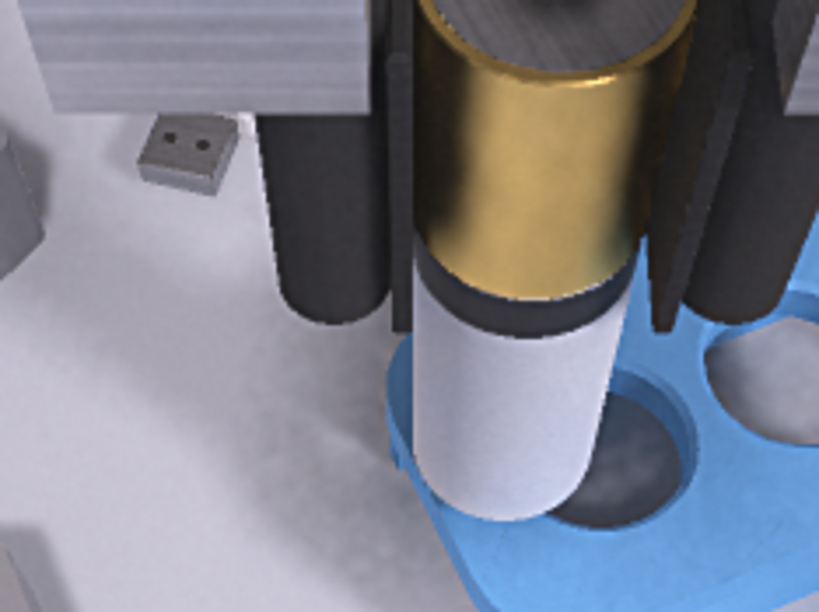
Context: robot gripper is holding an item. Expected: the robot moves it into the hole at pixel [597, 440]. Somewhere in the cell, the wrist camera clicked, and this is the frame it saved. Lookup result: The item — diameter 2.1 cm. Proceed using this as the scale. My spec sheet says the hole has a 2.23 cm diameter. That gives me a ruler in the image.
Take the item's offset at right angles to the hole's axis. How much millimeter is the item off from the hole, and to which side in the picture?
11.1 mm to the left

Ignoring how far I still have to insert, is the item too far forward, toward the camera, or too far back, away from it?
It's too far forward.

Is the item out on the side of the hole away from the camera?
No
